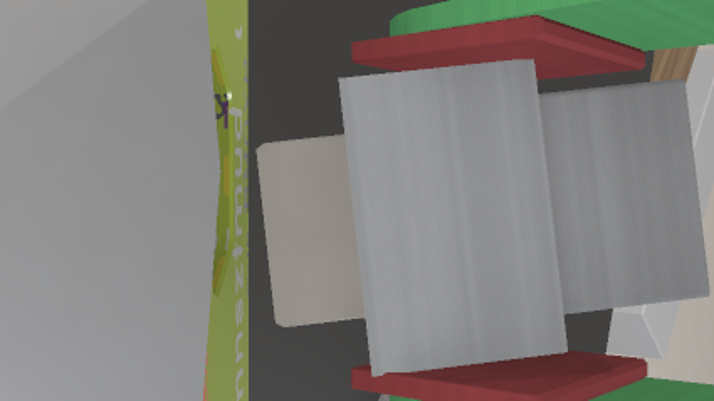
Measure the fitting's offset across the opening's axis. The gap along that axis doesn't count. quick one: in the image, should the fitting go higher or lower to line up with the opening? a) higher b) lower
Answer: a
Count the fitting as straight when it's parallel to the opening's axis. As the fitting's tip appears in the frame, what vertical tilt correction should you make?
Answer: Tip tilted up
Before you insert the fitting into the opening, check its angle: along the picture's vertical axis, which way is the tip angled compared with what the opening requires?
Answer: Down
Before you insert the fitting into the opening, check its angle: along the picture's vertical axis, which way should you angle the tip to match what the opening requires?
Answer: Up
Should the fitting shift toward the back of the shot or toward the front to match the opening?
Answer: Toward the front
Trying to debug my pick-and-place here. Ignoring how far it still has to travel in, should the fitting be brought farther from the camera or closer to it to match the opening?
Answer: Closer
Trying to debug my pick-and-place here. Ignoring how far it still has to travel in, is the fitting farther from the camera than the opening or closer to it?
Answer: Farther
